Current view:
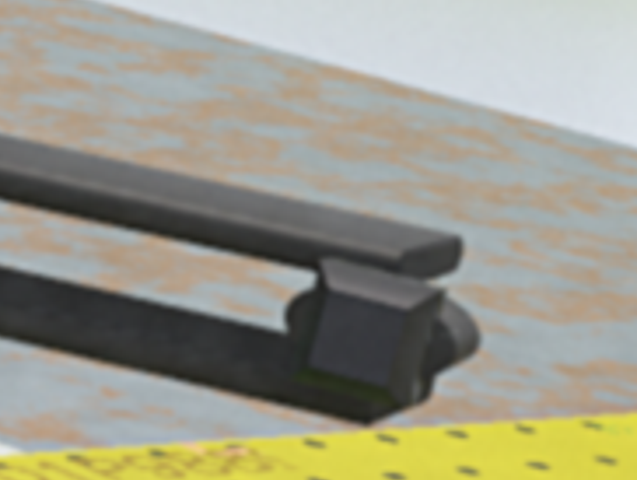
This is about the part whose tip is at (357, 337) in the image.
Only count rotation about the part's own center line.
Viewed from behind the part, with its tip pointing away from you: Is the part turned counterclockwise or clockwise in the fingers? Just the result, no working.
counterclockwise
